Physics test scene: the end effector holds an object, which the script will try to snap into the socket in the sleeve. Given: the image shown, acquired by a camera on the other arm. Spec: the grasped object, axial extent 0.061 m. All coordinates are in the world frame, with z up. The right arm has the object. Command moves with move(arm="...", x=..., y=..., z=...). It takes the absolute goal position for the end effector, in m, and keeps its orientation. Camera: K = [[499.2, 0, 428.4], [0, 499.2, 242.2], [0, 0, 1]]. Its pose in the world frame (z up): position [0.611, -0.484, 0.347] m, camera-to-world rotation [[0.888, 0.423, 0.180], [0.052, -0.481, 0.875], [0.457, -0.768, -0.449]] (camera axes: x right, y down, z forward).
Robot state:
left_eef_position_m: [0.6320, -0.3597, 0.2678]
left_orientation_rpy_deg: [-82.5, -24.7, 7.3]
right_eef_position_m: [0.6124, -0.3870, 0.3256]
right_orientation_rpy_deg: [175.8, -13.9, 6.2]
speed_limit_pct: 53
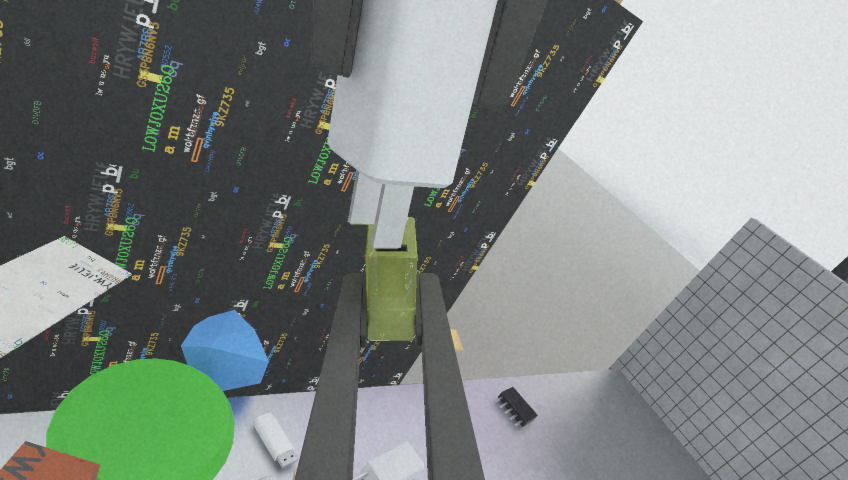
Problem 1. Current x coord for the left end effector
0.6320
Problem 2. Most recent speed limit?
53%
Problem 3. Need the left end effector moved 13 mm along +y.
move(arm="left", x=0.6320, y=-0.3467, z=0.2678)
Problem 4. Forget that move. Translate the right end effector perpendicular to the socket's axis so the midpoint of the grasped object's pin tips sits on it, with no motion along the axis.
move(arm="right", x=0.6133, y=-0.3651, z=0.3271)
